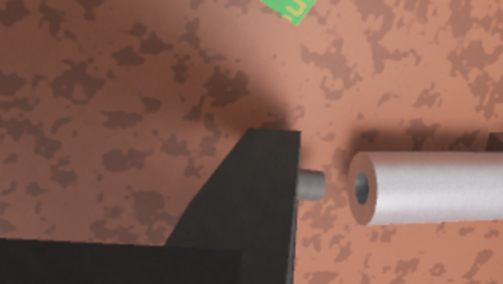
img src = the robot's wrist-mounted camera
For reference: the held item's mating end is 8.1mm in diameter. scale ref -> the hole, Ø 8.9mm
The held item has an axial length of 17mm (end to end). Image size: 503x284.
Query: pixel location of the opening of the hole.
[361, 188]
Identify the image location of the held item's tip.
[319, 186]
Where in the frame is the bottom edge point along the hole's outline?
[362, 205]
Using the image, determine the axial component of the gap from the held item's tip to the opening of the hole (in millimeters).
11.6 mm
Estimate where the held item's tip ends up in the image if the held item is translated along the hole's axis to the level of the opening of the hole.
[359, 185]
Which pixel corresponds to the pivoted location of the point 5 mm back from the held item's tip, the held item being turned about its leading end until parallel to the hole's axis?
[301, 186]
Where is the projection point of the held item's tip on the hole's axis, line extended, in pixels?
[321, 189]
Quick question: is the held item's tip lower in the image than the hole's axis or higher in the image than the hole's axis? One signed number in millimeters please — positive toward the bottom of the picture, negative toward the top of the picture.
-0.8
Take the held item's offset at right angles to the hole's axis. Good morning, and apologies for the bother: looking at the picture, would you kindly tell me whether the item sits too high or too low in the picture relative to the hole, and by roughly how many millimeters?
Too high, by 0.8 mm
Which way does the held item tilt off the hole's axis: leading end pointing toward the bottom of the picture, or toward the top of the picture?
Down
